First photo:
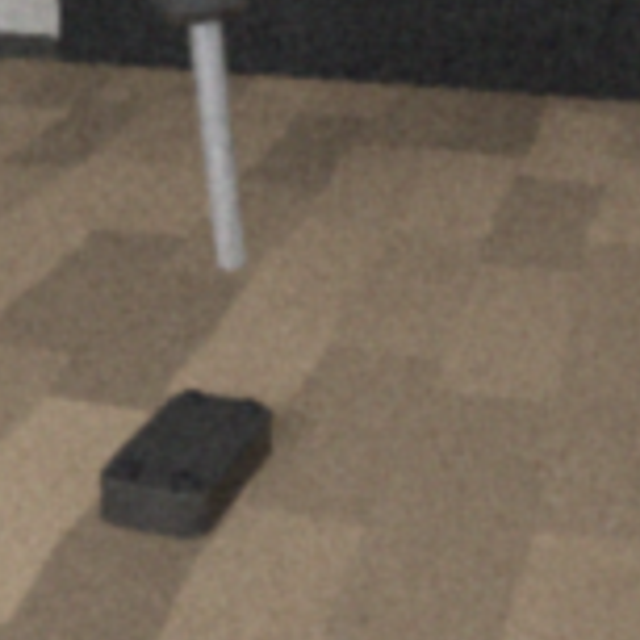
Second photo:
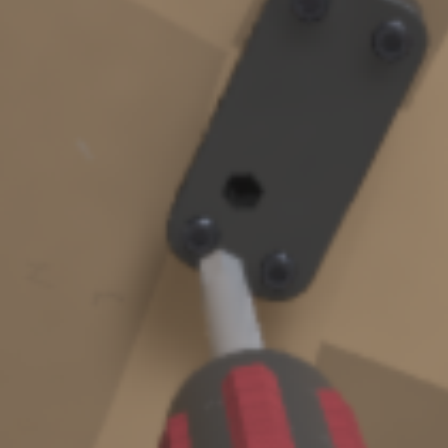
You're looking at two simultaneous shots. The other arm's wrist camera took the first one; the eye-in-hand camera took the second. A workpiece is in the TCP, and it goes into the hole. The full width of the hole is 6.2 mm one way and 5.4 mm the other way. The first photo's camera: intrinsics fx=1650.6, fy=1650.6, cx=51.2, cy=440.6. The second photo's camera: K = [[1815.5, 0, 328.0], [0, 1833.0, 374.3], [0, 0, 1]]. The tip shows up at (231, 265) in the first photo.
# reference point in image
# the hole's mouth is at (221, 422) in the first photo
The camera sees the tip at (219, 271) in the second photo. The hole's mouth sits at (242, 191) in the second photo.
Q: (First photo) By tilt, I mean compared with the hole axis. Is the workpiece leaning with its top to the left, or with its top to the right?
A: Top to the left
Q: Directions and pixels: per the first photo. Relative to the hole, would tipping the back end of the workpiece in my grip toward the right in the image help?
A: Yes
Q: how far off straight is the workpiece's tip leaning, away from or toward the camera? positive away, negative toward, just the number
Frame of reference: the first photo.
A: +3°
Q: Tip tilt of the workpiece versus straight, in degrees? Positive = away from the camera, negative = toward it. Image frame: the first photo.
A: +3°
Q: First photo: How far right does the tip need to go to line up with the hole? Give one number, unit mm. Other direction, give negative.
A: -0.8
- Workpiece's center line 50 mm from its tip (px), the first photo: (204, 18)
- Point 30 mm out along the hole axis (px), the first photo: (227, 288)
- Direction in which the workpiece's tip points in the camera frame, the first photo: [0.15, 0.88, 0.45]
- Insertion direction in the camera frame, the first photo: [0.01, 0.90, 0.43]
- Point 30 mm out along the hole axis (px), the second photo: (228, 260)
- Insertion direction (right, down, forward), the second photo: [0.02, -0.39, 0.92]
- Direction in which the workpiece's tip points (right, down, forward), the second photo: [-0.12, -0.36, 0.92]
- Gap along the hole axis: 35.0 mm
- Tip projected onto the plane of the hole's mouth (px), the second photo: (237, 189)
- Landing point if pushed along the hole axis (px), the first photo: (225, 423)
